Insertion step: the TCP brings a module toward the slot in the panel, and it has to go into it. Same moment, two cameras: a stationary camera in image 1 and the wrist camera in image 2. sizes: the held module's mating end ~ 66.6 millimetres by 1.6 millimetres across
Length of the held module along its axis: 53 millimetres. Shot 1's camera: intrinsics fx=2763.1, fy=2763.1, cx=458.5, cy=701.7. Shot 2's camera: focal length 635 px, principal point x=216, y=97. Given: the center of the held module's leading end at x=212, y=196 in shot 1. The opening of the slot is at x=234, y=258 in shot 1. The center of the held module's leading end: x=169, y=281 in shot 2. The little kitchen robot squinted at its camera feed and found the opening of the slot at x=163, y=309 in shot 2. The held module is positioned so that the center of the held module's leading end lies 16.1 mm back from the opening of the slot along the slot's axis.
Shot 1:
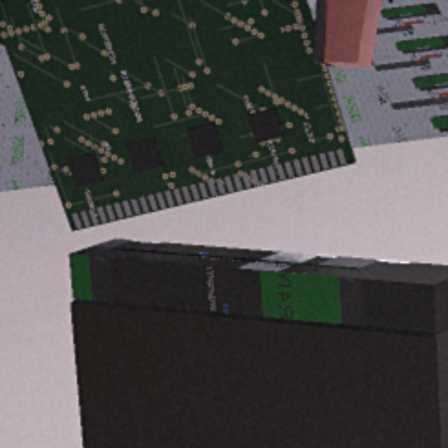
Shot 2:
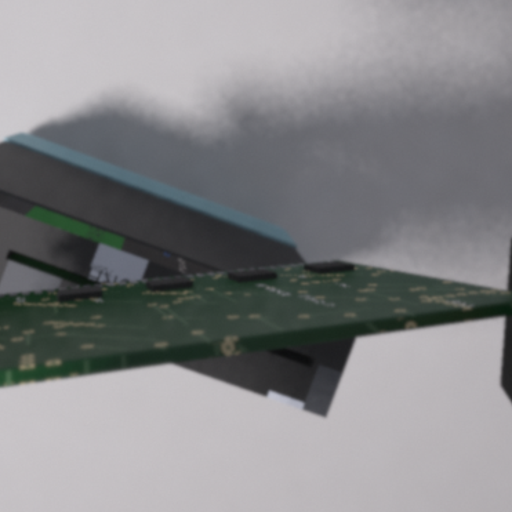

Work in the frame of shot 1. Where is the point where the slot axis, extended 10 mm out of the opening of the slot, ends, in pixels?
x=231, y=214
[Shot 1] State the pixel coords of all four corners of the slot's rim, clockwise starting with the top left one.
x=113, y=249, x=119, y=247, x=360, y=267, x=355, y=269
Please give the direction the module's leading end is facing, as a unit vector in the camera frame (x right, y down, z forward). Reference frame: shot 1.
[0.27, 0.84, 0.48]
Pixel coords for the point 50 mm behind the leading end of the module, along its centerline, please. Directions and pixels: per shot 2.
x=264, y=335
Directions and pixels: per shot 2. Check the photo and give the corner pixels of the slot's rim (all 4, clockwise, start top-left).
x=12, y=250, x=311, y=357, x=308, y=366, x=9, y=260
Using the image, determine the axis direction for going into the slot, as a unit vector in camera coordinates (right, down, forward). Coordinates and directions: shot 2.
[-0.07, -0.02, 1.00]
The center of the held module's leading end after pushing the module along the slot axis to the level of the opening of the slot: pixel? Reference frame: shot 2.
x=169, y=257
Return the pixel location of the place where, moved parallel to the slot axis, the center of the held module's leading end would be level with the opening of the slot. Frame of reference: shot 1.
x=217, y=268
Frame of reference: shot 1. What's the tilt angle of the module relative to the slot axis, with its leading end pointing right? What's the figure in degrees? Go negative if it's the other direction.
14
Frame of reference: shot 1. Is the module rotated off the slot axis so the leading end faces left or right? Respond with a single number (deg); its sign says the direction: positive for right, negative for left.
14
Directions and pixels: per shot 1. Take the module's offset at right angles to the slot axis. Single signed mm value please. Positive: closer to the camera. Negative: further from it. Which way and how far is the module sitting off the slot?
10.1
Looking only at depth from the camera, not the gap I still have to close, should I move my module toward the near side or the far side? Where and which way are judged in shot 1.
Toward the far side.
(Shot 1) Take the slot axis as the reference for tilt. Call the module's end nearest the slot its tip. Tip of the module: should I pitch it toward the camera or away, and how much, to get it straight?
Toward, 7°
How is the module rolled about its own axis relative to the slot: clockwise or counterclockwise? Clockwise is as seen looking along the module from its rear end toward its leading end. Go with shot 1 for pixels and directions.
Counterclockwise
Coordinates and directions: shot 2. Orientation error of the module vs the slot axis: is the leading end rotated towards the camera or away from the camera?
Away
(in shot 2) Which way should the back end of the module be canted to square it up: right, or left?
It should be canted left.
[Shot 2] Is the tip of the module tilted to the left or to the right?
The tip is tilted to the left.
